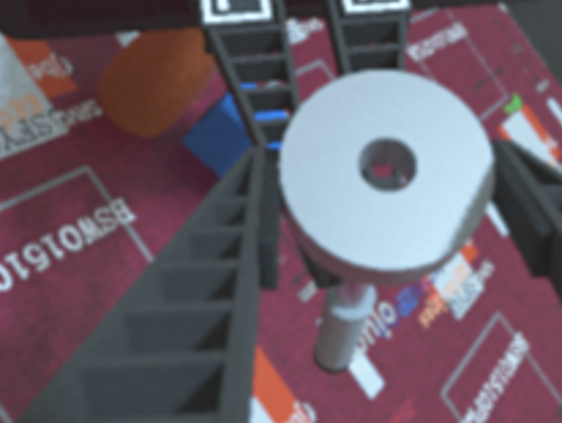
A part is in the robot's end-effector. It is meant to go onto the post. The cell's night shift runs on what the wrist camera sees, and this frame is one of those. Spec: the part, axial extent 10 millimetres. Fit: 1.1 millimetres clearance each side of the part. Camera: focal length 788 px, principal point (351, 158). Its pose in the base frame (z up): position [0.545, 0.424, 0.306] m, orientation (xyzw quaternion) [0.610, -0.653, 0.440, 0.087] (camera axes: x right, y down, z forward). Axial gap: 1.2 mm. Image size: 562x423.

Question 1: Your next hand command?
Swing the part's tail end 4 degrees away from the camera, pivoting on its leading end. Then slide it straight on.

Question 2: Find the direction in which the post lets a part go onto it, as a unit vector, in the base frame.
[0.00, -0.60, -0.80]

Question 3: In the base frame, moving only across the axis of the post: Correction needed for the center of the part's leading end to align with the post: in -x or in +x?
-x

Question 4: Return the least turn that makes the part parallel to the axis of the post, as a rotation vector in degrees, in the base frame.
[2, 3, -2]

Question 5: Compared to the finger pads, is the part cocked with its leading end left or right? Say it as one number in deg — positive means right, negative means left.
-1
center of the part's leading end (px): (380, 189)
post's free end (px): (380, 197)
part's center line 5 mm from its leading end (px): (384, 177)
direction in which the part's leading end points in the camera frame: [-0.07, 0.39, 0.92]
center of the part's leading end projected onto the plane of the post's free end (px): (379, 192)
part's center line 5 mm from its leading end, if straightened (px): (385, 175)
